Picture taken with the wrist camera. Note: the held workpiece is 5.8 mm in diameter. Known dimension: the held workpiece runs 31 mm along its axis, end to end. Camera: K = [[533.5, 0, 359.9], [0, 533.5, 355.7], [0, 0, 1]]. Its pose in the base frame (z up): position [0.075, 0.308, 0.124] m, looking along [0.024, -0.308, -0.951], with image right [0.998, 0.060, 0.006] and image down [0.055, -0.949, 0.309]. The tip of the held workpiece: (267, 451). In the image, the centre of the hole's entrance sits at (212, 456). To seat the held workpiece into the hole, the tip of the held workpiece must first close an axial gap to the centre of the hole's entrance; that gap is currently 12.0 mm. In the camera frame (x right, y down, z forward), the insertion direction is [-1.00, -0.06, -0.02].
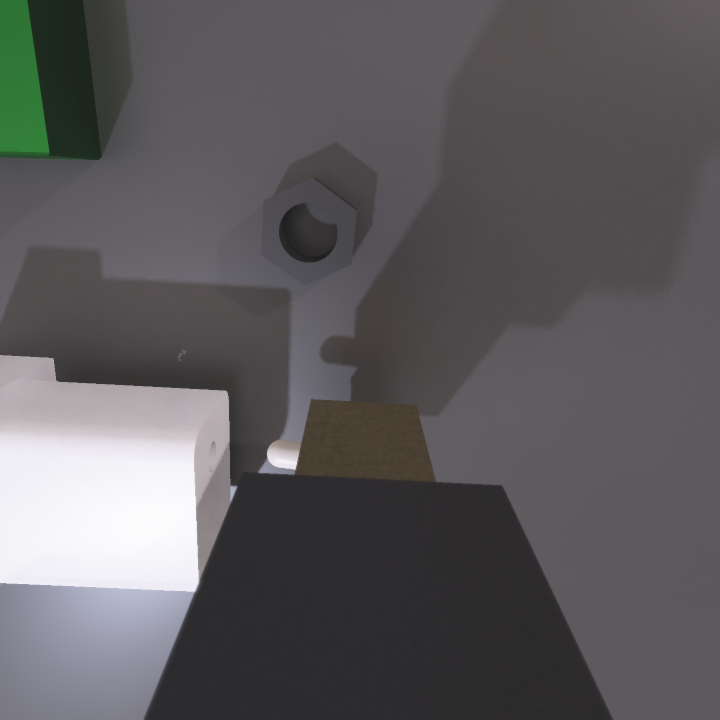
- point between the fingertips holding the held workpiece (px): (360, 455)
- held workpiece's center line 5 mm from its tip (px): (291, 454)
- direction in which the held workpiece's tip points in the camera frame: [-0.99, -0.14, -0.05]
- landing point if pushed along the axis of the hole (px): (210, 448)
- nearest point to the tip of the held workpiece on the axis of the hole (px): (268, 459)

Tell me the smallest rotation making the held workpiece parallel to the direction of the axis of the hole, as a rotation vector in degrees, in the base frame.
[0, 0, 5]

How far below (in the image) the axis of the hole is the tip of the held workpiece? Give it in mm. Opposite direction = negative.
-2

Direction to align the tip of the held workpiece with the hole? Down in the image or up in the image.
down

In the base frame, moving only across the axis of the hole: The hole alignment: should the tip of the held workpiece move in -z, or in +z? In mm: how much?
-z, 1 mm

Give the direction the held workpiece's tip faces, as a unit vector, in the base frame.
[-1.00, 0.08, 0.00]

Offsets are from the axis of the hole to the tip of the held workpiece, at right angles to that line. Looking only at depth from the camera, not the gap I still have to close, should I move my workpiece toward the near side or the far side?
Toward the far side.

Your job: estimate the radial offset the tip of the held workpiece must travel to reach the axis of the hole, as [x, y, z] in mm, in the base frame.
[0.0, -2.5, -1.2]

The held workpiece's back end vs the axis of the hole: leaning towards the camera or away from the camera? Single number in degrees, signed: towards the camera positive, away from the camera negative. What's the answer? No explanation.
-2

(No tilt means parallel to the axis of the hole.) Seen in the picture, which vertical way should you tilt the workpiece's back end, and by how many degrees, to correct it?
Up, 4°

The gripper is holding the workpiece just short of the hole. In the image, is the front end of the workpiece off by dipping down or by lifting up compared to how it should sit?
up
